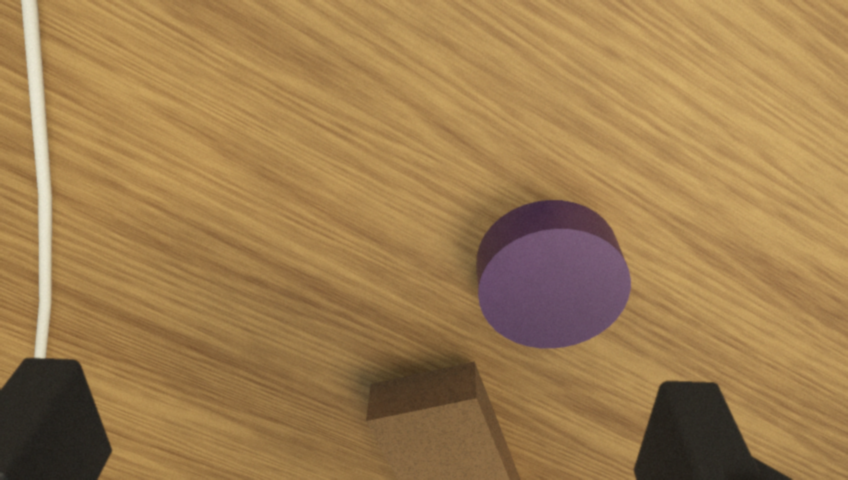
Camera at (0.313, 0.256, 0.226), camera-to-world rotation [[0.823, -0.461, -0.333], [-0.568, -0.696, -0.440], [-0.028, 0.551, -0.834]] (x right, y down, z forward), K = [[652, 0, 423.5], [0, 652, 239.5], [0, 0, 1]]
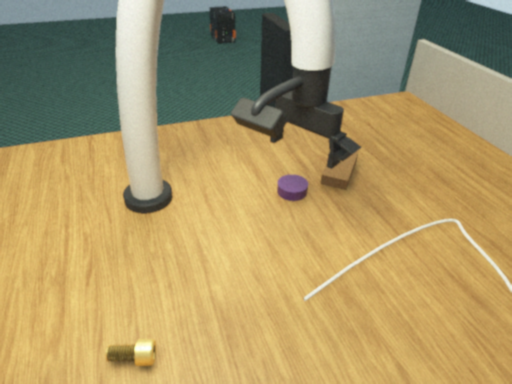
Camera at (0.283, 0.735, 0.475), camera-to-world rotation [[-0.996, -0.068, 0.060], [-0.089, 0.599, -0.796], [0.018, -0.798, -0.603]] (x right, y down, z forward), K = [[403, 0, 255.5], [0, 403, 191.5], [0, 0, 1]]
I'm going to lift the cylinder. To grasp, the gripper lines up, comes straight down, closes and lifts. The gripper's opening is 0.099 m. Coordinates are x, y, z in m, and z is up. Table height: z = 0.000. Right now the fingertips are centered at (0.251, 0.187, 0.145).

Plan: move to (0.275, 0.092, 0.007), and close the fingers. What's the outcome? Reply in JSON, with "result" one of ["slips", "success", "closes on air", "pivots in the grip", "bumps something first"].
{"result": "success"}

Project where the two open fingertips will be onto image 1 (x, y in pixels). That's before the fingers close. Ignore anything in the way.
(470, 262) and (713, 270)

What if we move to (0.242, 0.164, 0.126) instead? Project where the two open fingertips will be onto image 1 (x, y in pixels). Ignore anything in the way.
(192, 416) and (631, 432)

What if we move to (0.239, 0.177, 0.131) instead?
(129, 405) and (596, 423)
